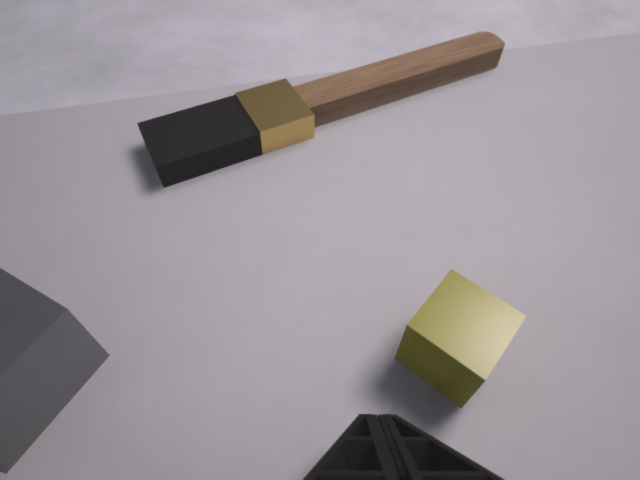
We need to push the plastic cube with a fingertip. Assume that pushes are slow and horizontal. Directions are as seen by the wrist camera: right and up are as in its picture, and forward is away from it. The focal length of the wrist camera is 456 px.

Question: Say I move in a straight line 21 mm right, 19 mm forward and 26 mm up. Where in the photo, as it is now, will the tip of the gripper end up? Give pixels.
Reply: (436, 324)

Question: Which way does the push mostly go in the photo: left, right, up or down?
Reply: up

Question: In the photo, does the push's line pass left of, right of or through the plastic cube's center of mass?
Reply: Left of it

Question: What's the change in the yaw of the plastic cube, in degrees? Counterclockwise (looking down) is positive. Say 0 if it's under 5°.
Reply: -27

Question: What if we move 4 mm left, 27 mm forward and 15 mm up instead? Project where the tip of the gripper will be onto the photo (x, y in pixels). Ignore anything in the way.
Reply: (355, 353)

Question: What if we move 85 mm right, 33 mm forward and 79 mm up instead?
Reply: (618, 157)

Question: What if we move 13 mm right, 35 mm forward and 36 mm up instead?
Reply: (402, 286)

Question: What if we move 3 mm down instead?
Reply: (377, 448)

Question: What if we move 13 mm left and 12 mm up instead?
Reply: (327, 389)
